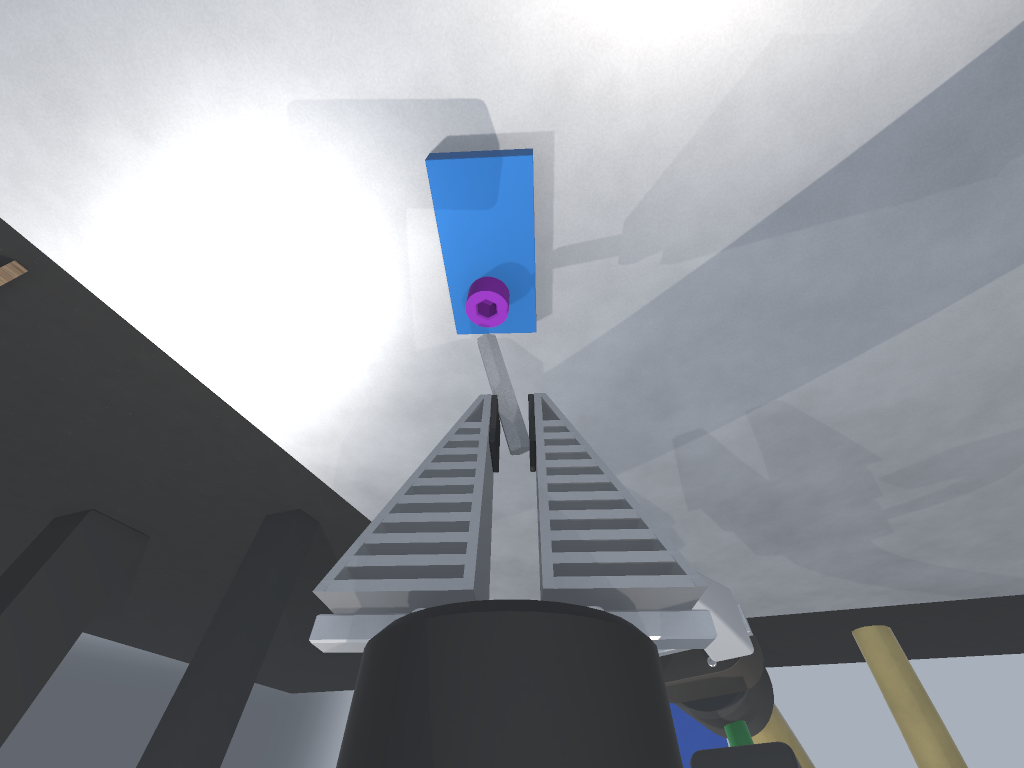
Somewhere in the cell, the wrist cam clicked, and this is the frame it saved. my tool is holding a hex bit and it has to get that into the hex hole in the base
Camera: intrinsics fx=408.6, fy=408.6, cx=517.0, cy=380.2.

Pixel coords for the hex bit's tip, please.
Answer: x=486, y=339
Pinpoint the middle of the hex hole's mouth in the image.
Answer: x=487, y=309
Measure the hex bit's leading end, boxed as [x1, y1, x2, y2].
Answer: [478, 333, 494, 344]
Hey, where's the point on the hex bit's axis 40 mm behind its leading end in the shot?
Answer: x=513, y=427
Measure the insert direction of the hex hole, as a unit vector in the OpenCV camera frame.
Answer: [0.03, -0.68, 0.73]
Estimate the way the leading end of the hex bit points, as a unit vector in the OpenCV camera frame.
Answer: [-0.28, -0.83, 0.48]
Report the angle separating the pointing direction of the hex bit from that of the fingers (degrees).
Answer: 23 deg
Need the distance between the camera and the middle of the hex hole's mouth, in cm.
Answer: 17.1 cm
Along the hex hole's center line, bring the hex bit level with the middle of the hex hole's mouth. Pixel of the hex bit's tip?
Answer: x=488, y=321
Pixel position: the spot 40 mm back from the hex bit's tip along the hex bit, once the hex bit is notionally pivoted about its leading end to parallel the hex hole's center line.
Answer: x=476, y=413
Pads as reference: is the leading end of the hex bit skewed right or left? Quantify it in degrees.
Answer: left, 16 deg
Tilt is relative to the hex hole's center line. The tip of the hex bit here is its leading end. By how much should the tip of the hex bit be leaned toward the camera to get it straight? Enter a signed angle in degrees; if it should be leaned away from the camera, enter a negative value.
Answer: -14°
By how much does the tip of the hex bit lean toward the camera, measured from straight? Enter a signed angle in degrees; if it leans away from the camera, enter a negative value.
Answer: 14°
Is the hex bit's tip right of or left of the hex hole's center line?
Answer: right
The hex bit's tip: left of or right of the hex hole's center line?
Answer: right
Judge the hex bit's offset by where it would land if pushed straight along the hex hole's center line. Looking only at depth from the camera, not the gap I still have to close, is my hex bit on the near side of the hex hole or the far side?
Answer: It's on the far side.
